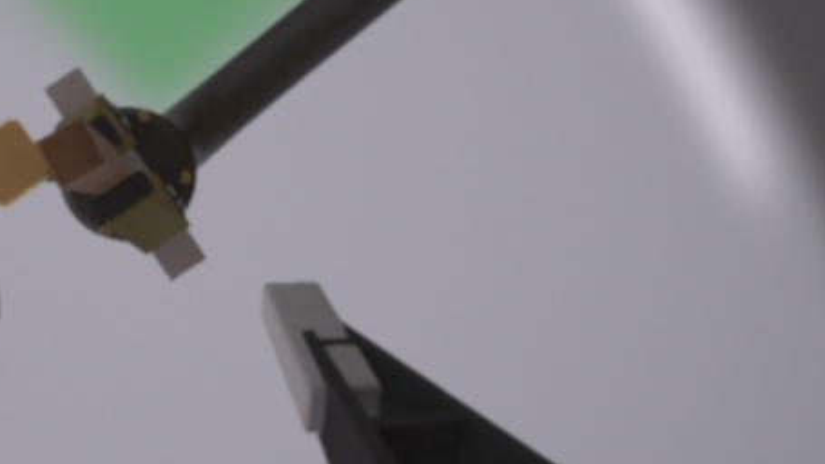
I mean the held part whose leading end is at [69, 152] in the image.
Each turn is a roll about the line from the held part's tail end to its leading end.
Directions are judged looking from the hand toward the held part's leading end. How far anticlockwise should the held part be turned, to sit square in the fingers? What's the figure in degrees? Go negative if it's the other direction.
-5
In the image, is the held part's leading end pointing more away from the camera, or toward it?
toward
